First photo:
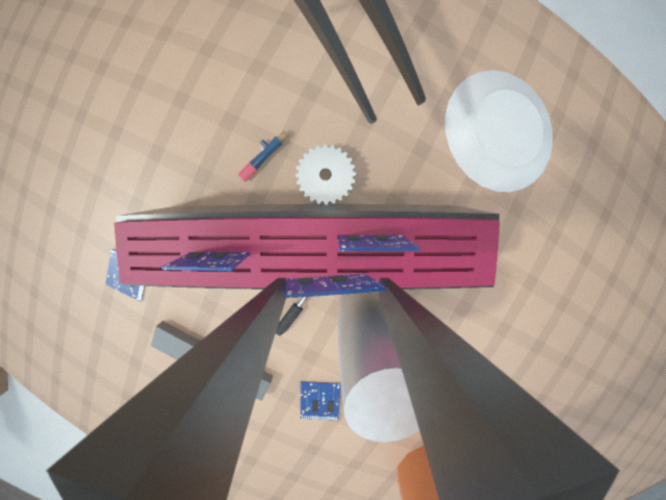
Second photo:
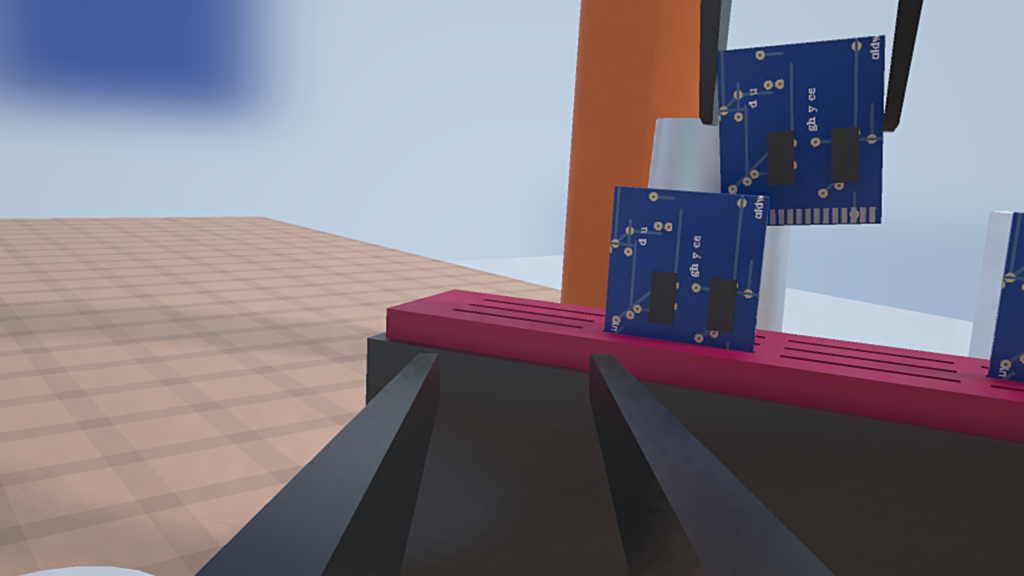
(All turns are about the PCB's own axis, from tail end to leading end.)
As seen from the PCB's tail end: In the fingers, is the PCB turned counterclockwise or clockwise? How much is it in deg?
3.2° counterclockwise
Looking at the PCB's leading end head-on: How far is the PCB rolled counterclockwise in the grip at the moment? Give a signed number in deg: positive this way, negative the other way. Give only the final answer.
-3.2
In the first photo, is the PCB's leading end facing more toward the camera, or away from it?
away
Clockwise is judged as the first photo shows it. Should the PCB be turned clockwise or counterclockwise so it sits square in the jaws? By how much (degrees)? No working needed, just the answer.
3.2° clockwise
